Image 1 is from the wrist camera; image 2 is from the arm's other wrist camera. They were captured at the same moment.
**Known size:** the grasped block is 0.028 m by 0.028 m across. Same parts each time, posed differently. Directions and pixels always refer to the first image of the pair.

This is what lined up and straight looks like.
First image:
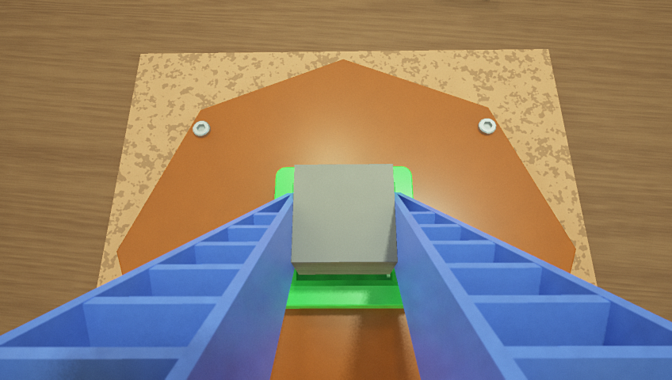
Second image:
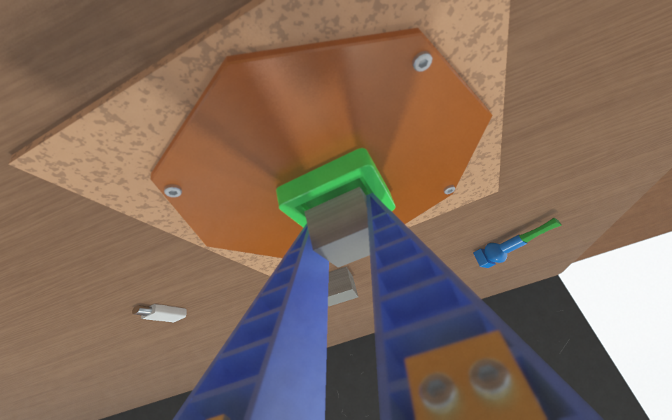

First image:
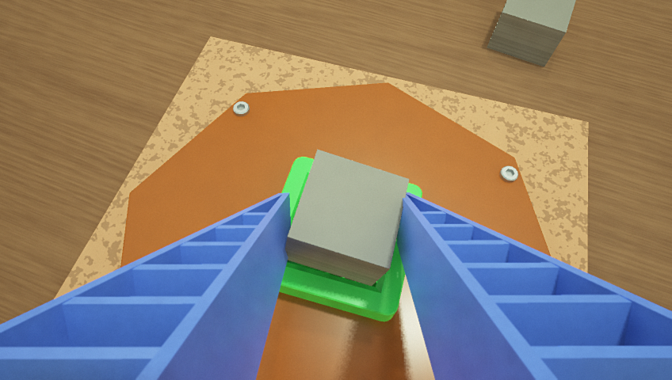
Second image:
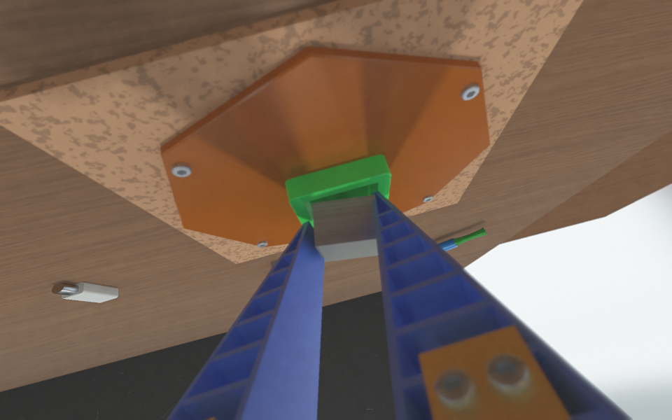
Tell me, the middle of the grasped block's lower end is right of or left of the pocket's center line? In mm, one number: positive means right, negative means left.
-1
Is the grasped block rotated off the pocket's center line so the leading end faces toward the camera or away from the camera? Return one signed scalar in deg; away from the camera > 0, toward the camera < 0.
2
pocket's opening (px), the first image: (341, 228)
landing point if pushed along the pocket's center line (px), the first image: (339, 234)
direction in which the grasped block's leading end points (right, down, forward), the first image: [-0.17, 0.41, 0.90]
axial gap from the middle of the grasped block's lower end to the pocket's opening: 3 mm

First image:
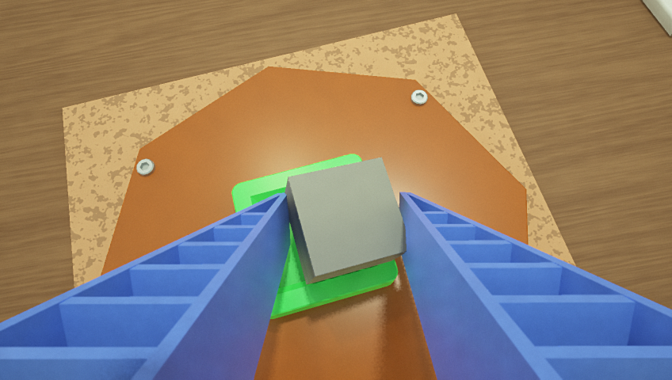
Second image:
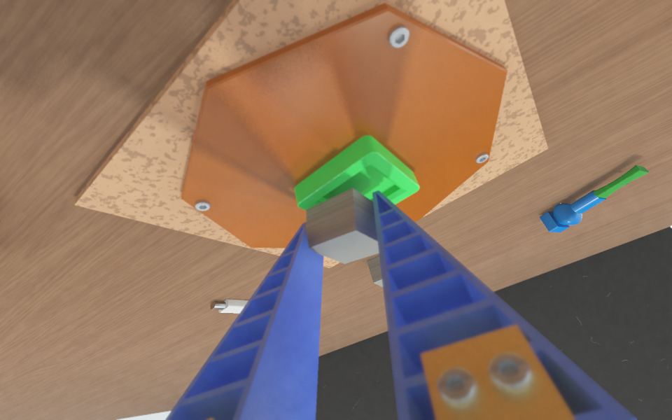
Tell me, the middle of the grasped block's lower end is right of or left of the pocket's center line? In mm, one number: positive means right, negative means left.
8
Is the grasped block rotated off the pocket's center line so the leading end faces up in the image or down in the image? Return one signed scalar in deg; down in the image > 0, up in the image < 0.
-2
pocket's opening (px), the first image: (311, 229)
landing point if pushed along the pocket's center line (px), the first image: (337, 233)
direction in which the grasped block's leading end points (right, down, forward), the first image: [-0.18, 0.30, 0.94]
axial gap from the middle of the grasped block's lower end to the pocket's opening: 4 mm
